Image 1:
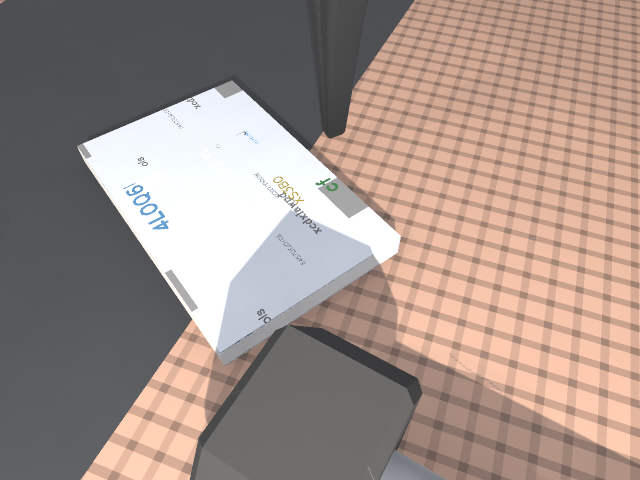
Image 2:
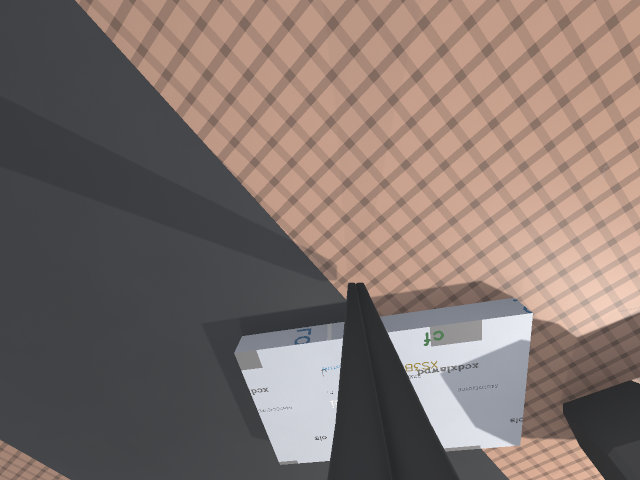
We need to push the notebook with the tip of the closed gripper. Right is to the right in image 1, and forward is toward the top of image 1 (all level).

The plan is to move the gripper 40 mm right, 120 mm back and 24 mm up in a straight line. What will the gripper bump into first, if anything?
Nothing
